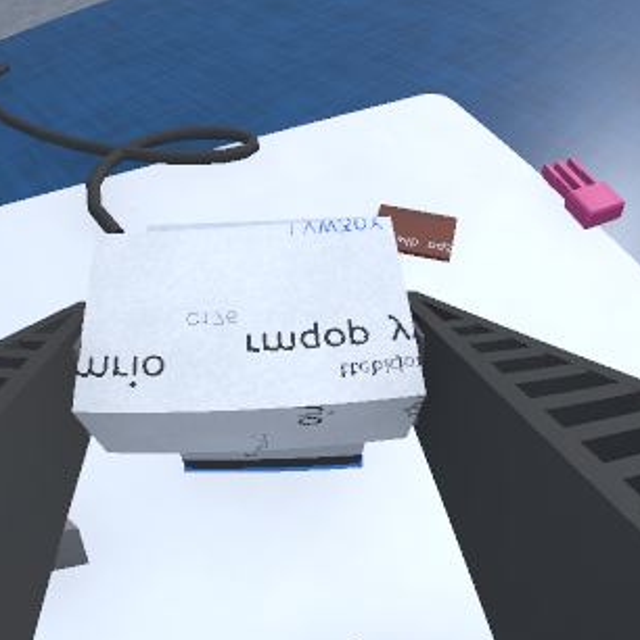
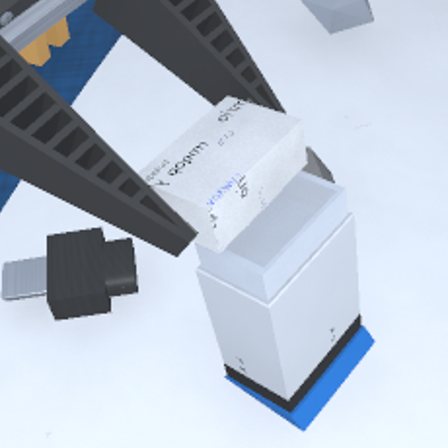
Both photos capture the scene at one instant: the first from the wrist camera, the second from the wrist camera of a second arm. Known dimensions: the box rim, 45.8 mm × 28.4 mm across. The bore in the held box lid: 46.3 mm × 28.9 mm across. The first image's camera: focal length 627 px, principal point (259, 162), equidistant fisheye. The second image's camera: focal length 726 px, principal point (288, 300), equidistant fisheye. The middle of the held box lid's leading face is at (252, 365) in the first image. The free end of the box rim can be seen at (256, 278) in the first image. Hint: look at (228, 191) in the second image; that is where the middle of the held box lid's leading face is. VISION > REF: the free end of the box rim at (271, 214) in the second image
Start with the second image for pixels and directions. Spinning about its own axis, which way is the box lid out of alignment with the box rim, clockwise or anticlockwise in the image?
It's out anticlockwise.

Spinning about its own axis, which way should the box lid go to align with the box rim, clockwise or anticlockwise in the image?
It should go clockwise.

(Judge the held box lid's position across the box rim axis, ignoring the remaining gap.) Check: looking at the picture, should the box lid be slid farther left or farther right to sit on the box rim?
Farther right

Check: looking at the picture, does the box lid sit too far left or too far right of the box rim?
Too far left

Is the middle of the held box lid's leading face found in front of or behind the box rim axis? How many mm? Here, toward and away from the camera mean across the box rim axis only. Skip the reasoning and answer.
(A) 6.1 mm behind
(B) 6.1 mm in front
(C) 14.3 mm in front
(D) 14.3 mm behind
D
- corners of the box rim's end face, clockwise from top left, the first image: (147, 225), (366, 216), (383, 337), (132, 345)
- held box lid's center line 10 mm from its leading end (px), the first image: (248, 339)
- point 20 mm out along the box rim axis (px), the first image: (249, 214)
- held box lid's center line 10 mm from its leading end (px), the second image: (223, 169)
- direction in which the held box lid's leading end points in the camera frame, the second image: [0.11, 0.63, 0.77]
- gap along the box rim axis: 1.1 mm
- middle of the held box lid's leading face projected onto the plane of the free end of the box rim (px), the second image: (229, 193)
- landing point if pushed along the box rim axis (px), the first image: (252, 367)
